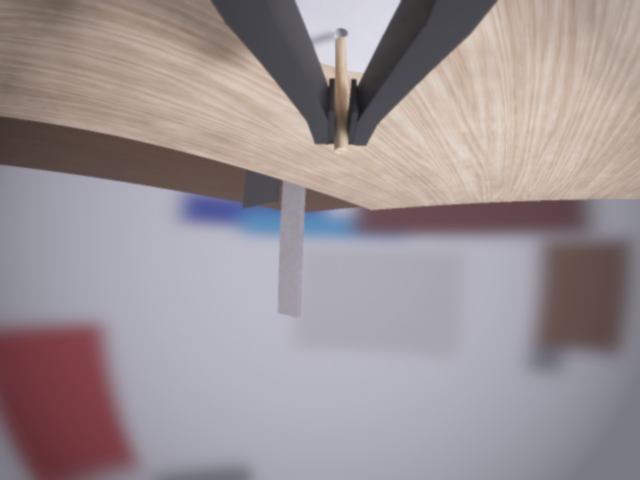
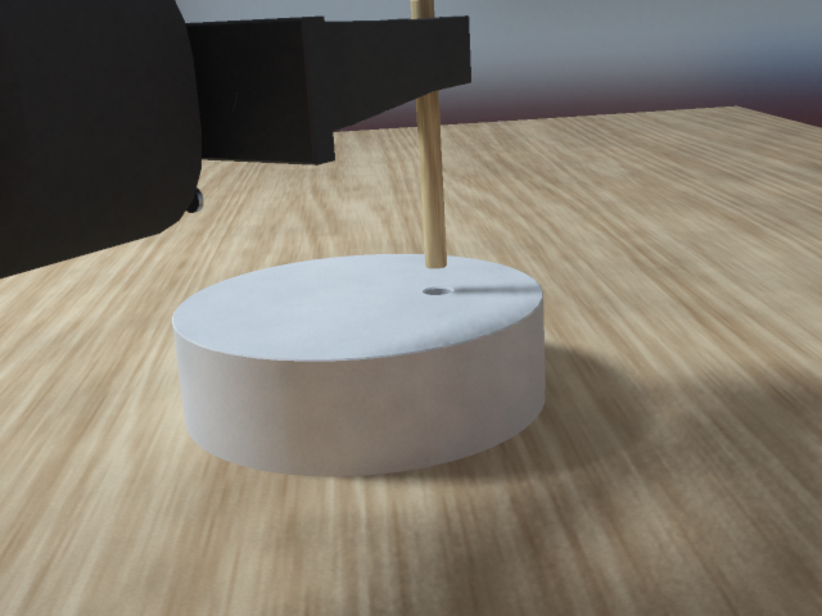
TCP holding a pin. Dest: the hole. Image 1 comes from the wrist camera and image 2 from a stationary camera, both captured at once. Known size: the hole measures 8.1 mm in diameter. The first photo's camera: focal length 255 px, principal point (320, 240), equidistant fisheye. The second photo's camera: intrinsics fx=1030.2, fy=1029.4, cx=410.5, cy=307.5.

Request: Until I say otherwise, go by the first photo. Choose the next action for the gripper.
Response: It's lined up and straight, so slide it straight in.
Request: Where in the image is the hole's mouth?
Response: (340, 33)
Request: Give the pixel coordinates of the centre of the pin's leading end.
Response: (340, 40)
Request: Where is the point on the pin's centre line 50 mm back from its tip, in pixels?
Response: (341, 107)
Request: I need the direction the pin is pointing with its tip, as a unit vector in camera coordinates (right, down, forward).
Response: [0.03, -1.00, 0.06]
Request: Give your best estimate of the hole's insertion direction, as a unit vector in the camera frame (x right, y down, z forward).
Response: [0.03, -1.00, 0.06]
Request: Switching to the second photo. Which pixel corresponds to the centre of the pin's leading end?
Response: (436, 266)
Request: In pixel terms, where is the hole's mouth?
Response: (438, 290)
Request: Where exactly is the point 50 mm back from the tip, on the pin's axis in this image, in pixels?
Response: (426, 90)
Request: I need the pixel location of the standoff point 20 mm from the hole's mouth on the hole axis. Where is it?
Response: (434, 223)
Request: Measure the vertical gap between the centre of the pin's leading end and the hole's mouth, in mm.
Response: 7 mm
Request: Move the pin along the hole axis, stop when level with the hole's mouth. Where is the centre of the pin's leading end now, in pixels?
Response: (437, 291)
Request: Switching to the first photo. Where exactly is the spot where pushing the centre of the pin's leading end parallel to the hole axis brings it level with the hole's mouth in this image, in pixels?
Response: (340, 32)
